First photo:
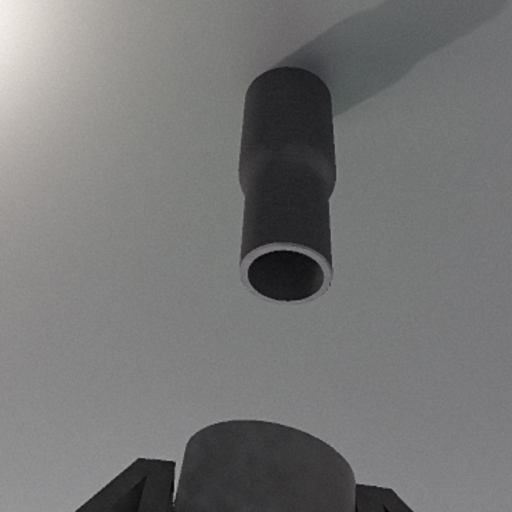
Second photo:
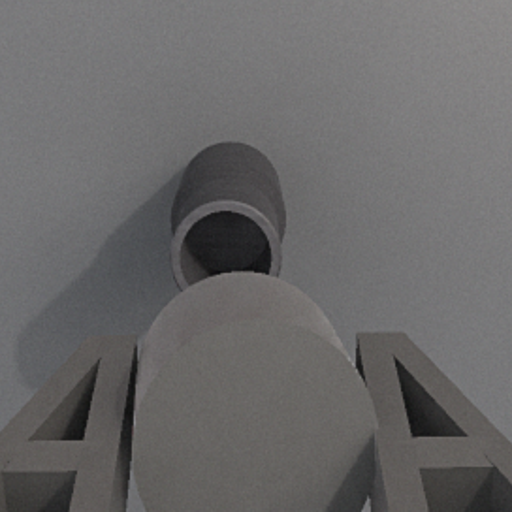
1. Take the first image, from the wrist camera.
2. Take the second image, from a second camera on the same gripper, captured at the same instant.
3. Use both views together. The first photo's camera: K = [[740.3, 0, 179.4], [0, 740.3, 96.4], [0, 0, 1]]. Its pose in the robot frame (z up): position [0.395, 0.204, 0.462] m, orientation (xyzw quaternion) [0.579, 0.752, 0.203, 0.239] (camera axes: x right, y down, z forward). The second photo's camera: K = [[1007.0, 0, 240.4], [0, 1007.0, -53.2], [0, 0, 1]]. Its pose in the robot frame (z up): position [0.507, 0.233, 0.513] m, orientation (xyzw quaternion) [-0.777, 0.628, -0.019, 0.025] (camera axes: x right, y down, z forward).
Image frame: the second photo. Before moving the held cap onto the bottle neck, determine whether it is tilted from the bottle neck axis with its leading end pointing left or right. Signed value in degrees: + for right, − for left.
-5

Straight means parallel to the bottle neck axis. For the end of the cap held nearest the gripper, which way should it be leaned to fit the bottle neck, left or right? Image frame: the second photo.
left

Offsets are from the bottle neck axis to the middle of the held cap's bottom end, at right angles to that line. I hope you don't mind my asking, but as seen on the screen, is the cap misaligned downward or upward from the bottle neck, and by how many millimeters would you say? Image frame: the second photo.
Downward, 3.3 mm

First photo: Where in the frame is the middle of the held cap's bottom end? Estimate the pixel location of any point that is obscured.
(268, 466)

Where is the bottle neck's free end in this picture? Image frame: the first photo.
(285, 276)

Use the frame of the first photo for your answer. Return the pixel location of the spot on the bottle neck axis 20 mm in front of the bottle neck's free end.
(283, 399)

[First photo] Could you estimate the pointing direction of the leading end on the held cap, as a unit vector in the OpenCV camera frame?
[0.21, -0.59, 0.78]

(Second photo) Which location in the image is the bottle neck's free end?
(225, 257)

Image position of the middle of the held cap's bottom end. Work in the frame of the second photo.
(240, 376)

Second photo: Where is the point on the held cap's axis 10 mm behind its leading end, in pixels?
(250, 419)

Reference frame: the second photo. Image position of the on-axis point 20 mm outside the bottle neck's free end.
(222, 305)

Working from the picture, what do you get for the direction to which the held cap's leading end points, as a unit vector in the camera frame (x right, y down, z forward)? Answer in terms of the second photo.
[-0.08, 0.08, 0.99]

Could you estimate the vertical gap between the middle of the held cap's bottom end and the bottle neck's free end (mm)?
30.6

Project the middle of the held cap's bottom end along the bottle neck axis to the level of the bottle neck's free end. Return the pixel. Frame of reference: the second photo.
(241, 285)

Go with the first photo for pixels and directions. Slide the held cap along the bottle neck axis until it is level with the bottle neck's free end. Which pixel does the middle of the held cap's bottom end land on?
(274, 259)

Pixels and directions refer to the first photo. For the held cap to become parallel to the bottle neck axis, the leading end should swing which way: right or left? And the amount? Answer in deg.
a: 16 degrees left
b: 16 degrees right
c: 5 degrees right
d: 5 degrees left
d

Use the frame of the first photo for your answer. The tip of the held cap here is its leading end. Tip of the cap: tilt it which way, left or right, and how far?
5° to the left
